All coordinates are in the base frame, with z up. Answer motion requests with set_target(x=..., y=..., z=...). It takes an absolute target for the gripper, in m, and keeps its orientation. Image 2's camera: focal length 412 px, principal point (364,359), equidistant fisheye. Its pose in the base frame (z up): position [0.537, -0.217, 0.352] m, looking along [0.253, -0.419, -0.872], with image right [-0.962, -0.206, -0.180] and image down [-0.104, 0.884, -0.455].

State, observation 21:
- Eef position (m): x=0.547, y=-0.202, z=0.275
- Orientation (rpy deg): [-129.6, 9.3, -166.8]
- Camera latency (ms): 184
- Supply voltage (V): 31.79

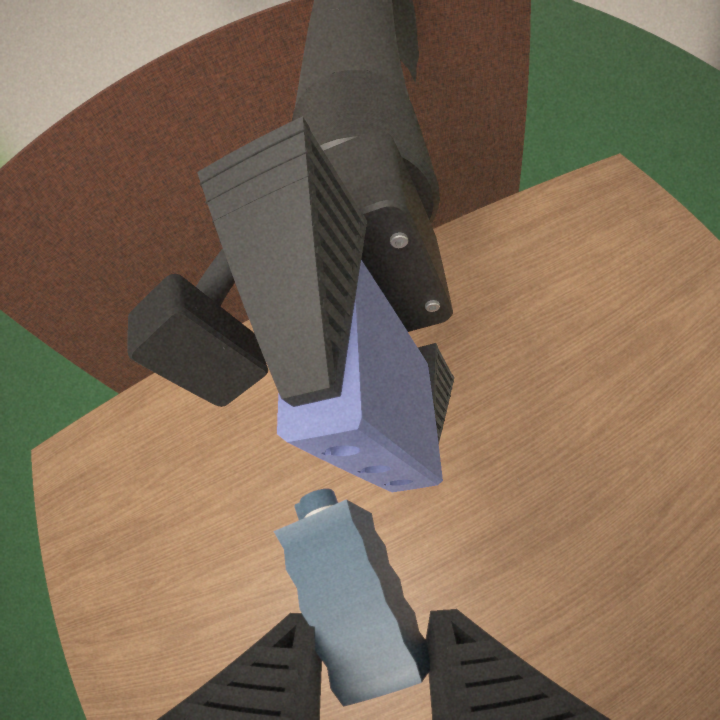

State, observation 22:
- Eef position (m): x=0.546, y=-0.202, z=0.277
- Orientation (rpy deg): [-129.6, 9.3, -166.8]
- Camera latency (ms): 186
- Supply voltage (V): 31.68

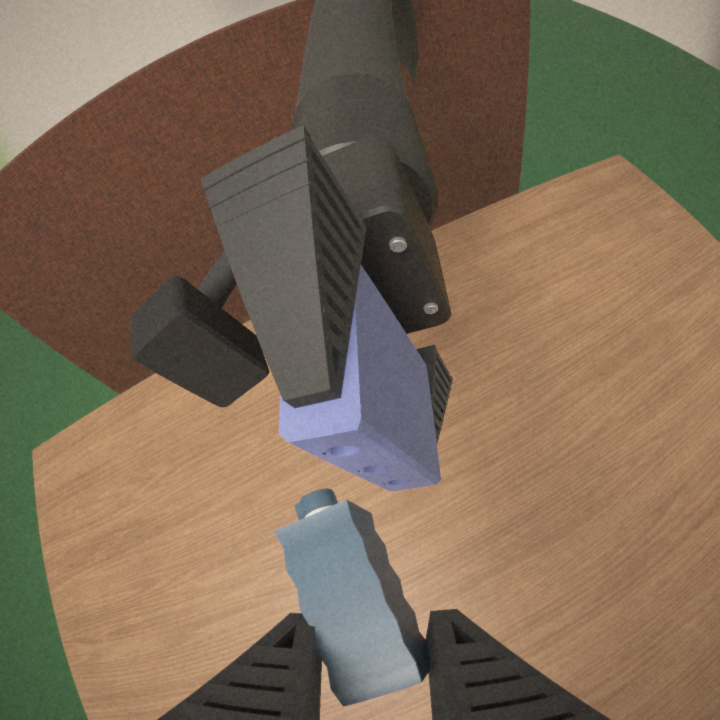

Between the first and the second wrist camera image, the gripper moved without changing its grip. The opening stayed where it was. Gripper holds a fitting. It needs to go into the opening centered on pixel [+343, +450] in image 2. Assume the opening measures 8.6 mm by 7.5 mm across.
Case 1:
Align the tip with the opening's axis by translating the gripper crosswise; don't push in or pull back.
set_target(x=0.543, y=-0.203, z=0.268)

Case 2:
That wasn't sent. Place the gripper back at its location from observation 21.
set_target(x=0.547, y=-0.202, z=0.275)
